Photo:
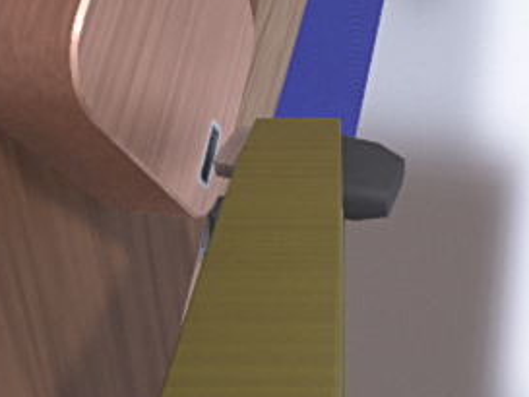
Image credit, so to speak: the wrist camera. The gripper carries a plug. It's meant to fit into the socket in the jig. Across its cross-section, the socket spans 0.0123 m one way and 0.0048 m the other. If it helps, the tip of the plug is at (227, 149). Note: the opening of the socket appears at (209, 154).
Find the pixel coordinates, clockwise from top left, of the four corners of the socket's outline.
(212, 123), (219, 132), (206, 185), (199, 177)

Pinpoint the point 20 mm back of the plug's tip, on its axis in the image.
(316, 169)

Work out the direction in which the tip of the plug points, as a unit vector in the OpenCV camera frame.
[-0.95, -0.21, 0.22]

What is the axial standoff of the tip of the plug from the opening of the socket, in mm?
4.7 mm

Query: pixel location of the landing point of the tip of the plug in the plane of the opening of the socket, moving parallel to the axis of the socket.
(205, 147)

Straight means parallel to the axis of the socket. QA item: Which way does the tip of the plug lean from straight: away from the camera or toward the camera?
The tip leans 4.9° away from the camera.

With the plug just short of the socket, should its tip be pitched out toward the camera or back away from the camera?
Out toward the camera

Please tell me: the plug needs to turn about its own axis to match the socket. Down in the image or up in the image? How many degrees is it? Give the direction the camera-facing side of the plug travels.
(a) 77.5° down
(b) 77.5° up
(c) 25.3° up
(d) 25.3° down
d

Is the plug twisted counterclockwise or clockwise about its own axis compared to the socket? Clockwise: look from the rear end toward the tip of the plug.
Clockwise

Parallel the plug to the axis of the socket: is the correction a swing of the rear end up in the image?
Yes

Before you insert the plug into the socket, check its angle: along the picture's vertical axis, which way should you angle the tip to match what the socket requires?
Down

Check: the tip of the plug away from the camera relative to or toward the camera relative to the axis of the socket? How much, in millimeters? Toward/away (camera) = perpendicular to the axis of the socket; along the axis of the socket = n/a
Toward, 2.6 mm

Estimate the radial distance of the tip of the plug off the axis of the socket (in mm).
3.0 mm
